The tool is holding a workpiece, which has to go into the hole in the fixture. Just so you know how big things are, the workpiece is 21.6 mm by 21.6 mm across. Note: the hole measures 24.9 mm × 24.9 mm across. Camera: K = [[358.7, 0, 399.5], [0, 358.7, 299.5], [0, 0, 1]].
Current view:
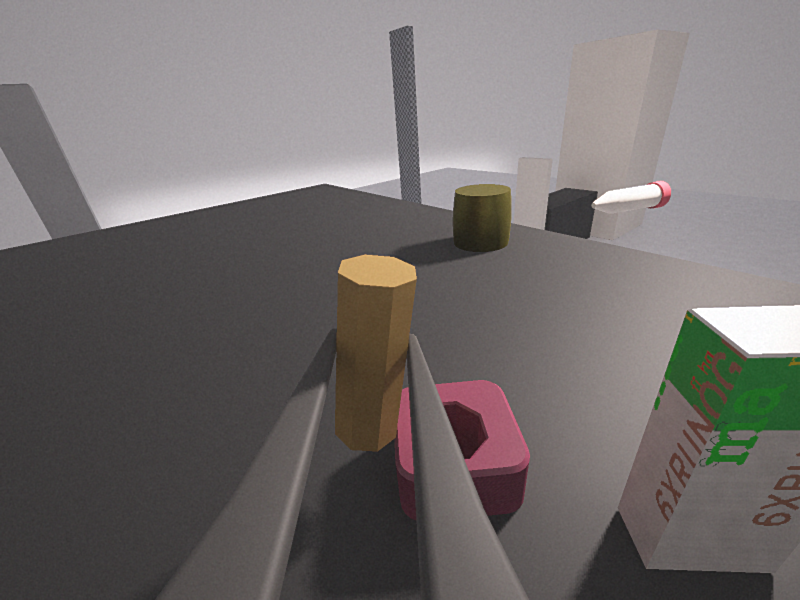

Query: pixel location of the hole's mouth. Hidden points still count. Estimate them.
(448, 428)

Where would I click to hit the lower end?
(366, 426)

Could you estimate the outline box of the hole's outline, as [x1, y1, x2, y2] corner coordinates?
[413, 403, 484, 459]

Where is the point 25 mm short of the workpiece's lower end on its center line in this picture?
(370, 372)

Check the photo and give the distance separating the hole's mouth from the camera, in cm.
13.9 cm

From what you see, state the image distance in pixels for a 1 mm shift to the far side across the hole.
2.2

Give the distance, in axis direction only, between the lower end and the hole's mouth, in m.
0.002

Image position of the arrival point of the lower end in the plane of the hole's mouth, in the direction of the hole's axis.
(366, 430)

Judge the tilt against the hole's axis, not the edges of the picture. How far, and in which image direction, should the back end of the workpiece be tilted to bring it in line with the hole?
10° to the left

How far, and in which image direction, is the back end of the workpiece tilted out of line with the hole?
10° to the right

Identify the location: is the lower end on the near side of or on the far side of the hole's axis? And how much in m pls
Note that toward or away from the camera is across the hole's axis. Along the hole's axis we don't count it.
0.003 m to the far side

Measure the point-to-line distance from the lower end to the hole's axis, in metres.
0.030
